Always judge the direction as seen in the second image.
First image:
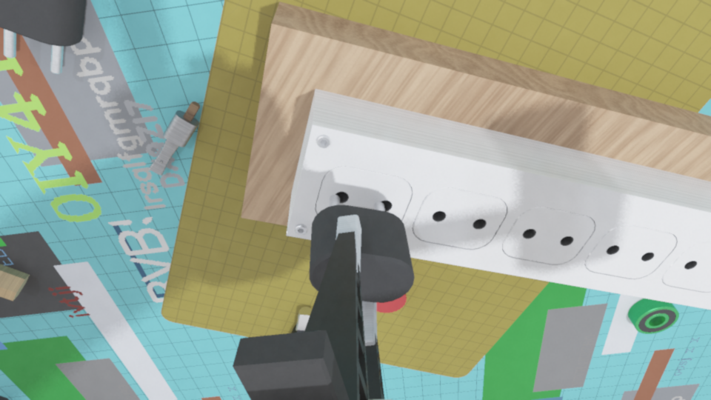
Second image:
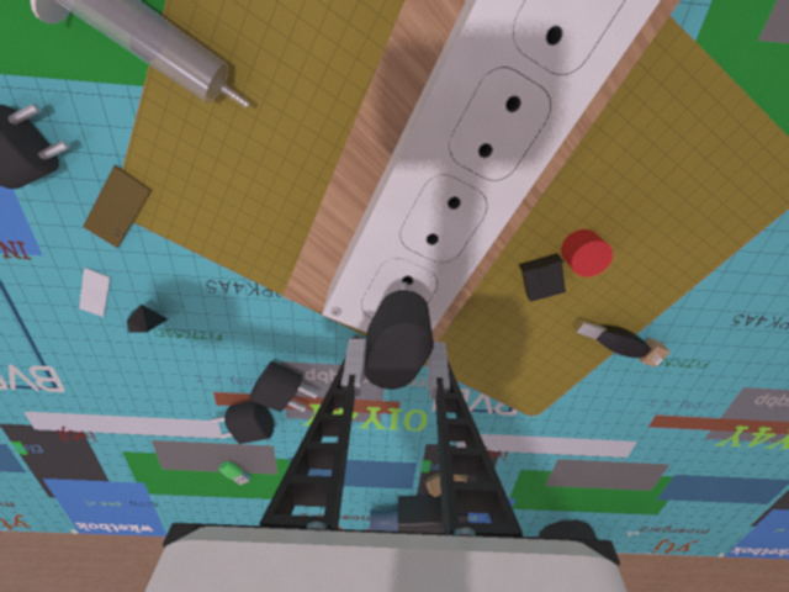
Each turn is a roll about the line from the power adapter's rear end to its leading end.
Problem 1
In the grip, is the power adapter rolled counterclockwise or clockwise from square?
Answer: Clockwise

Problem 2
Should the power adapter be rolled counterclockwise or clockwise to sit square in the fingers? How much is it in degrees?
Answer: Counterclockwise, 23°

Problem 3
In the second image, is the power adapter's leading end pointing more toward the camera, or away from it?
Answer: Away
